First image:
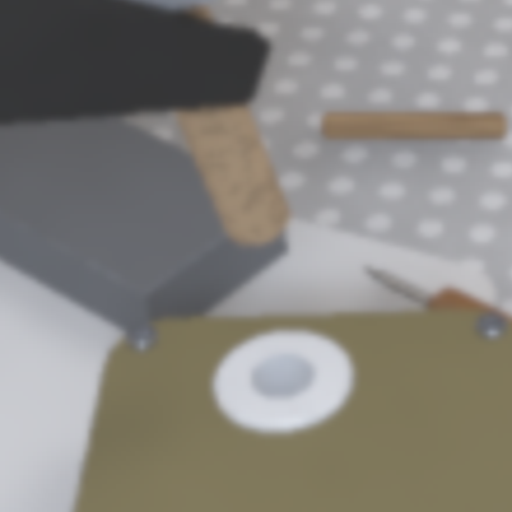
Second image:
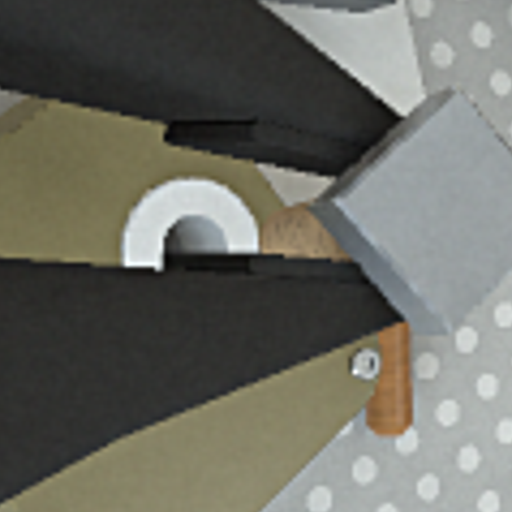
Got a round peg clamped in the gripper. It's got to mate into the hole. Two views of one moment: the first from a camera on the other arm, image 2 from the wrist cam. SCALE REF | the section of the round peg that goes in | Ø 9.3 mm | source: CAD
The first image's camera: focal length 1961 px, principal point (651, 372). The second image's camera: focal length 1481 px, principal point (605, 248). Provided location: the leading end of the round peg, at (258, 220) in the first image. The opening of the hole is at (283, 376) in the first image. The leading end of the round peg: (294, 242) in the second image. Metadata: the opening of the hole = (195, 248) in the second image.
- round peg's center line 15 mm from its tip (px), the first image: (226, 144)
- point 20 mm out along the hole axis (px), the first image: (266, 275)
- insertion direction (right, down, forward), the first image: [-0.01, 0.73, 0.69]
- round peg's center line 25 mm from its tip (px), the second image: (357, 229)
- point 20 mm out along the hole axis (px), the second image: (257, 244)
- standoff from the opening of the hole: 30.2 mm
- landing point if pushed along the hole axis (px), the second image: (196, 249)
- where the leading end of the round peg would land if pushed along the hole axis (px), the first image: (284, 375)
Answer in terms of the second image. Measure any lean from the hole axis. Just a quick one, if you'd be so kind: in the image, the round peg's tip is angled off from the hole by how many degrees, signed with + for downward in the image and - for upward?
+2°
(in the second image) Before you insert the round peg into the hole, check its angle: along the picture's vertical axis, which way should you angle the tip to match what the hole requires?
Up
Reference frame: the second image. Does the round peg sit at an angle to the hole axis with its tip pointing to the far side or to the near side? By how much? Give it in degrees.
11° to the far side
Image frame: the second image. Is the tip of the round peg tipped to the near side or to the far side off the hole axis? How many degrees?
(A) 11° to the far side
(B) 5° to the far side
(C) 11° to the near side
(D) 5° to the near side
A
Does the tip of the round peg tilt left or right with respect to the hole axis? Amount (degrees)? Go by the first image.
10° right
